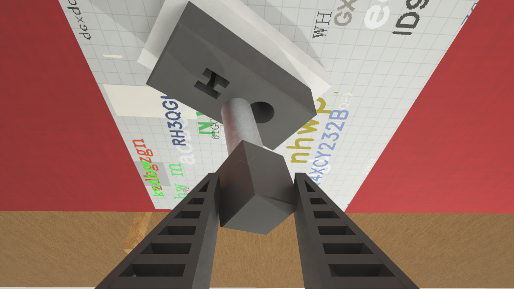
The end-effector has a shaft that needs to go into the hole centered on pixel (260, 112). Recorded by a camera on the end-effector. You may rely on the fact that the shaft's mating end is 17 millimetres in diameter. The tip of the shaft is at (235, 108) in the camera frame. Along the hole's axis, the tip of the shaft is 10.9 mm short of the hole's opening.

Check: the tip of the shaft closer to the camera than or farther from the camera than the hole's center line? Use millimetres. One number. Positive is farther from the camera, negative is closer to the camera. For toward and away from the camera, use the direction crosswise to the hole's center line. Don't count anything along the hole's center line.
-12

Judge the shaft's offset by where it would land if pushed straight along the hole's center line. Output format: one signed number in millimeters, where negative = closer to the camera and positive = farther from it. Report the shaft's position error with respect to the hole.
-12

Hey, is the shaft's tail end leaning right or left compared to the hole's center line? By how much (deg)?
11° right

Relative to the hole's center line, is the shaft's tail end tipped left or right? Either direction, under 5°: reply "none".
right

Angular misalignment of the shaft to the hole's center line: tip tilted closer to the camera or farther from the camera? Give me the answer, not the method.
farther

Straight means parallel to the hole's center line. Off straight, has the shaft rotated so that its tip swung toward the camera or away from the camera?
Away from the camera

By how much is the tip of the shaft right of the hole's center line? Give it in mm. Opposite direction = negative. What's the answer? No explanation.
-15

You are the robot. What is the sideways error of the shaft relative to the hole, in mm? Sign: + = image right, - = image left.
-15 mm

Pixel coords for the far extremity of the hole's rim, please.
(259, 123)

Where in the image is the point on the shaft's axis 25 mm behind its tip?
(242, 137)

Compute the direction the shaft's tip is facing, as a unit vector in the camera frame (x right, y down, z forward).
[-0.20, -0.68, 0.71]

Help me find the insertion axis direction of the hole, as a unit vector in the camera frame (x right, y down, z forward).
[0.00, -0.73, 0.68]

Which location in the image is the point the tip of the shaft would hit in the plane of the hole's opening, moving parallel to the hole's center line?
(236, 96)

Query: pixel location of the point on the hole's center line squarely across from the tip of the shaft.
(260, 124)
